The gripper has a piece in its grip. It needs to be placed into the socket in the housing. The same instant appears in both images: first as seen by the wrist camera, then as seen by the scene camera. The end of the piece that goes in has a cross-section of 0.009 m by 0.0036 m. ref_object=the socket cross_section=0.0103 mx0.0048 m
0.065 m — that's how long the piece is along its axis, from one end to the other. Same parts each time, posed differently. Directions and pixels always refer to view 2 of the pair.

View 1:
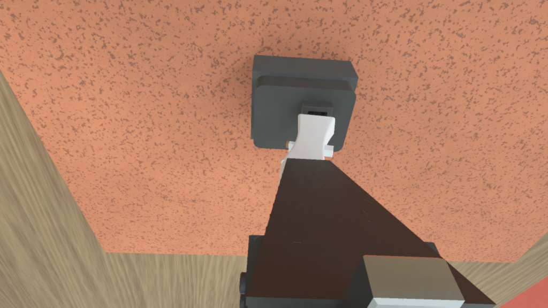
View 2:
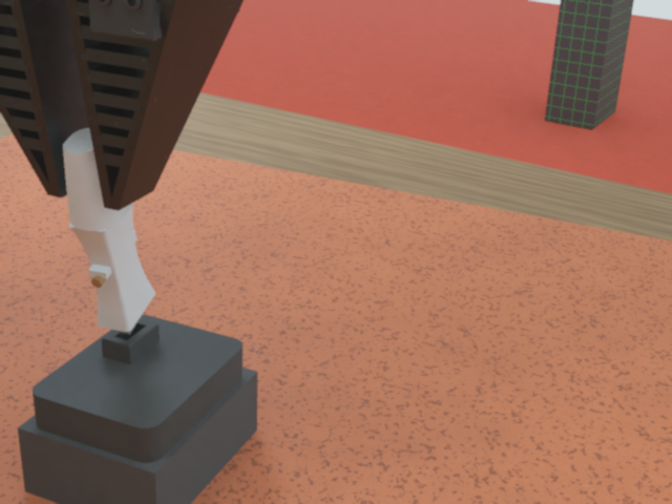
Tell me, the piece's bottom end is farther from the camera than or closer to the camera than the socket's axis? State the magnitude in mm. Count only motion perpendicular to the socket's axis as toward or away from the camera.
0 mm
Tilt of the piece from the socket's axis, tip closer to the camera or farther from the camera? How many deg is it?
Farther, 12.3°
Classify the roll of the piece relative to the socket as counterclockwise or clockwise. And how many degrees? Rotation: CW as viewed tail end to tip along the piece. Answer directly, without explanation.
Counterclockwise, 6.6°
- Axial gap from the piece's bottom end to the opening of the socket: 2 mm

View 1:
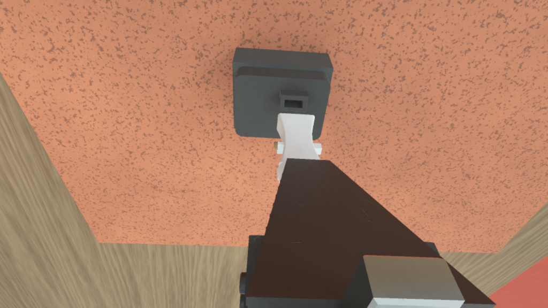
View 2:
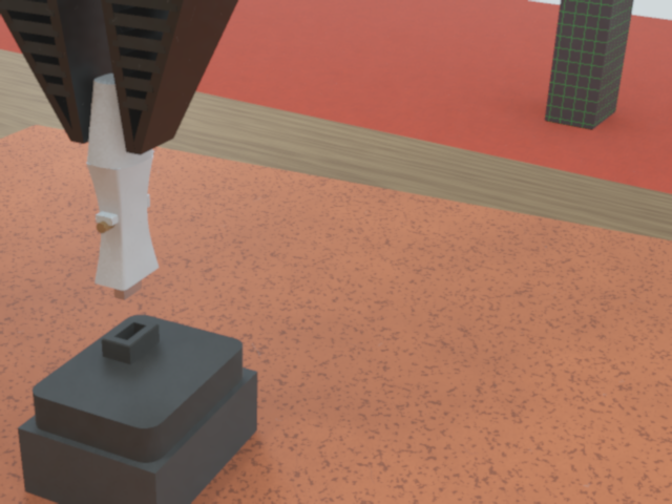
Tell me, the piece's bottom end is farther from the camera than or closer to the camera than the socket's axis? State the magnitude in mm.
0 mm
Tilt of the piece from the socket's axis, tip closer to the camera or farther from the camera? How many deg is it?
0.0°
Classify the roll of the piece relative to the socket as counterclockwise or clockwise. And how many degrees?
0.0°
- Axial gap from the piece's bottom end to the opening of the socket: 13 mm

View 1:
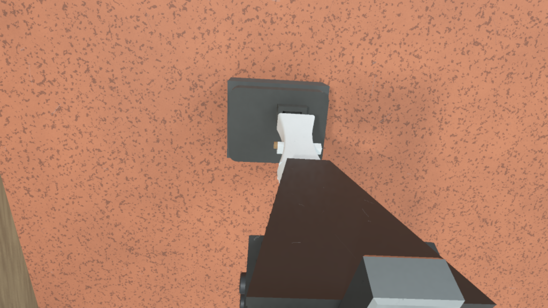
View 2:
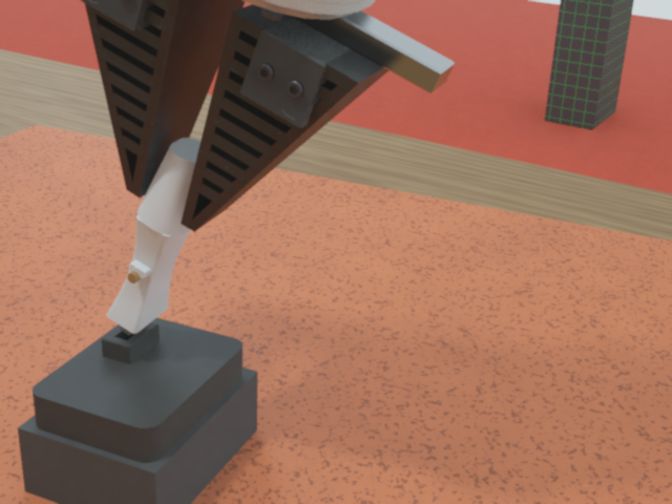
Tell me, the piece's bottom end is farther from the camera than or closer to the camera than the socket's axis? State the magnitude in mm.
Farther, 1 mm
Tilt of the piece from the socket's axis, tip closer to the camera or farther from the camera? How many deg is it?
Farther, 13.7°
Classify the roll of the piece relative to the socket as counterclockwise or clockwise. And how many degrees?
0.0°
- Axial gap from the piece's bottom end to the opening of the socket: 1 mm

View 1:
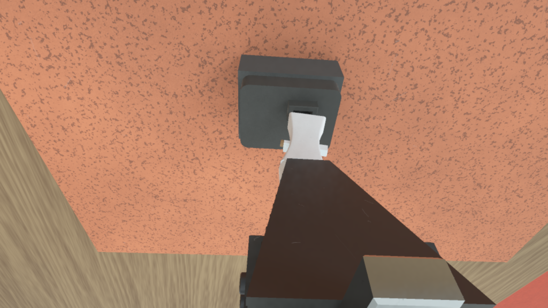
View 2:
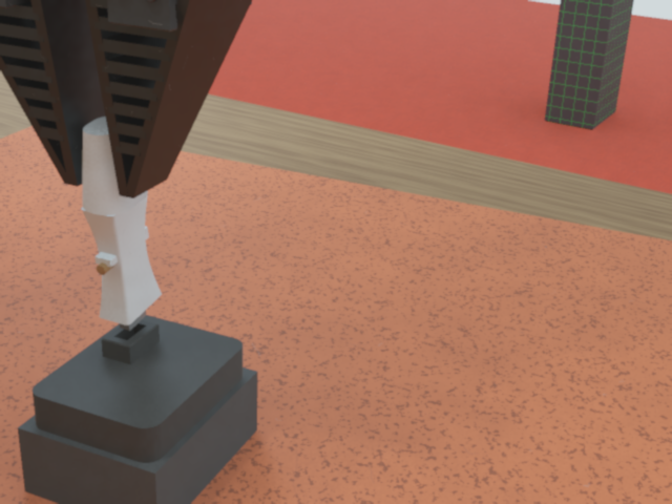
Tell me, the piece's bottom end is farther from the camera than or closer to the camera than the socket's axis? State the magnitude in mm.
Farther, 2 mm
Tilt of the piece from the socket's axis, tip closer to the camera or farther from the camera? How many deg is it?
Farther, 6.5°
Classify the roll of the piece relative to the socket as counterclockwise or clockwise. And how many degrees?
0.0°
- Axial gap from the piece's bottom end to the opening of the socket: 2 mm

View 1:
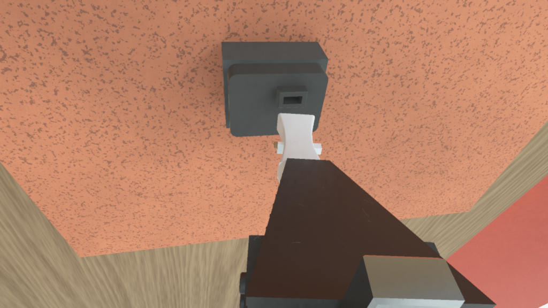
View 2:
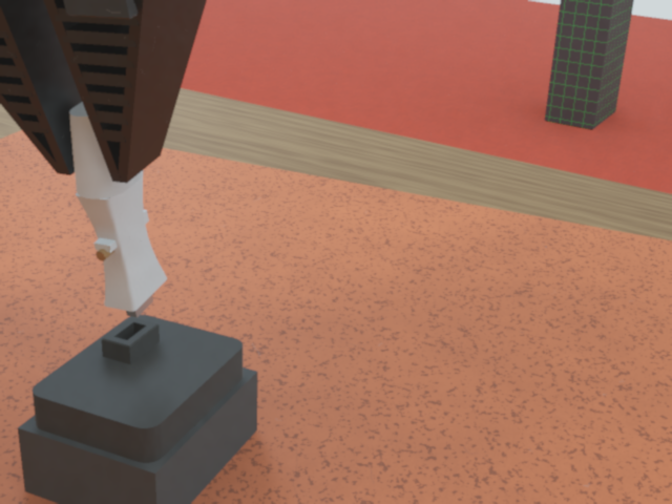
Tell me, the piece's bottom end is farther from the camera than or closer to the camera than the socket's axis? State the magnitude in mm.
Closer, 3 mm
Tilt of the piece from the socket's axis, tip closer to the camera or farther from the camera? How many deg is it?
Farther, 5.5°
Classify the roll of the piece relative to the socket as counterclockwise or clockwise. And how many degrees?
0.0°
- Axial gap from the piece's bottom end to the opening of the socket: 9 mm

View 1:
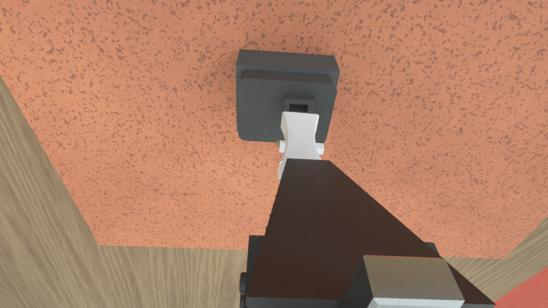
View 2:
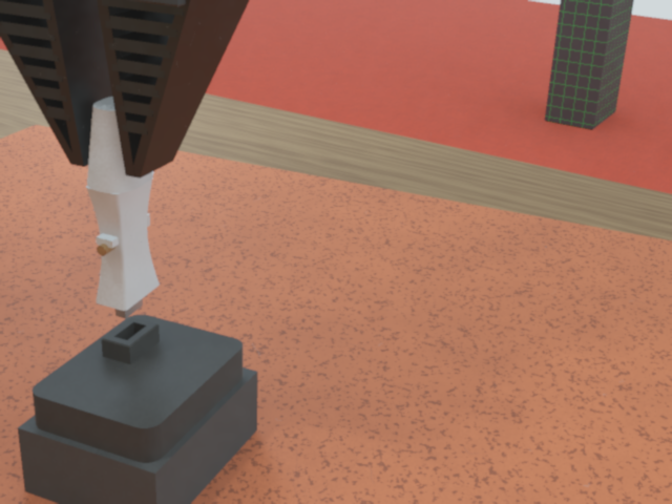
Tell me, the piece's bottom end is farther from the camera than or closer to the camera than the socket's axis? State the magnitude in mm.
0 mm
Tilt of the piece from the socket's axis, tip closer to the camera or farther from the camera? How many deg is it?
Farther, 2.4°
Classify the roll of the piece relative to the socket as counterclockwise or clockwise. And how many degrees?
0.0°
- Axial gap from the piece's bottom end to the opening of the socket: 7 mm
